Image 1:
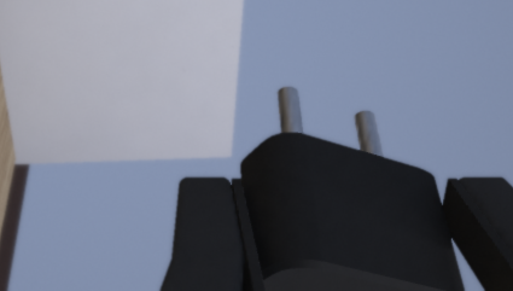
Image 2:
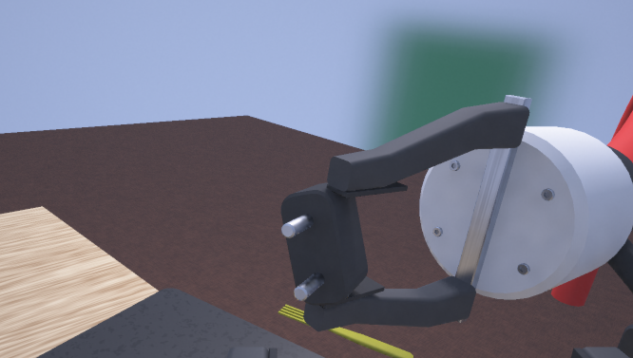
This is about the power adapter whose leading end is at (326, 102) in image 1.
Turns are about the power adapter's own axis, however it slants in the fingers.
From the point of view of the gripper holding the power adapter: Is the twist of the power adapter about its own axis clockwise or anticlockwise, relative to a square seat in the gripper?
clockwise
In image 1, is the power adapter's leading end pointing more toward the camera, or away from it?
away
